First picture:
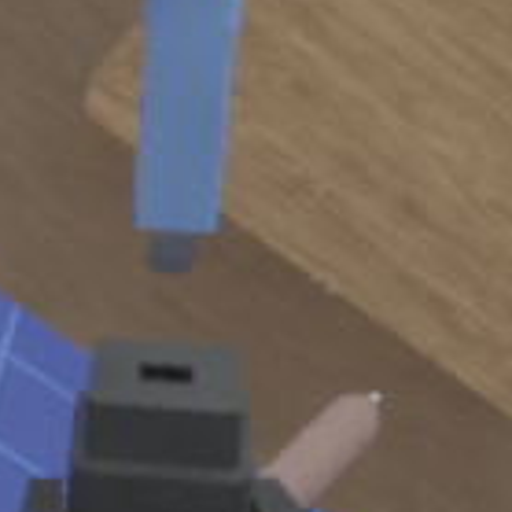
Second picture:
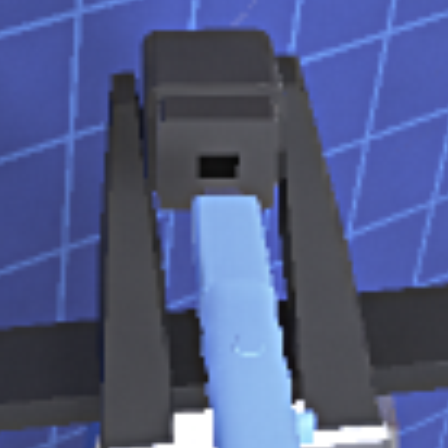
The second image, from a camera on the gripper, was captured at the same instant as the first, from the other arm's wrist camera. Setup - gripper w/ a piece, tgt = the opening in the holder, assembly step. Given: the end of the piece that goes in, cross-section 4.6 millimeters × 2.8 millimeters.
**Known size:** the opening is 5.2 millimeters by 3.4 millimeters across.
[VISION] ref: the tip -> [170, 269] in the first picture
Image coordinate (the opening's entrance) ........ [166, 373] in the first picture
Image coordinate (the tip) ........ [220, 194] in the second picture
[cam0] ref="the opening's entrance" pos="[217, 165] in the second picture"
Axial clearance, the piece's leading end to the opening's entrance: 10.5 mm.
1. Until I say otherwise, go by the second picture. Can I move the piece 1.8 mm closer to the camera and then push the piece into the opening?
No. That move goes the wrong way. Move the piece 1.8 mm farther from the camera. Then push it straight in.

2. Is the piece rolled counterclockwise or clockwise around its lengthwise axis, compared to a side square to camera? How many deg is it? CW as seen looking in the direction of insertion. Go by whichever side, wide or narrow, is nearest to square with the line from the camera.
Hard to tell from this view: somewhere between 36° clockwise and 3° clockwise. I'd look again from closer, or from another side.
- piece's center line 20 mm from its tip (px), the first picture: [185, 69]
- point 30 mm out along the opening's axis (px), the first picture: [190, 79]
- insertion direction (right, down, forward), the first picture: [-0.02, 0.90, 0.44]
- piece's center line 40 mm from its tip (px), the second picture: [249, 392]
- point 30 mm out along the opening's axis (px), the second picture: [237, 294]
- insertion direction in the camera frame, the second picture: [-0.01, -0.57, 0.82]
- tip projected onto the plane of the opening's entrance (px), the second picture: [214, 153]
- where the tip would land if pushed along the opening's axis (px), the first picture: [162, 364]
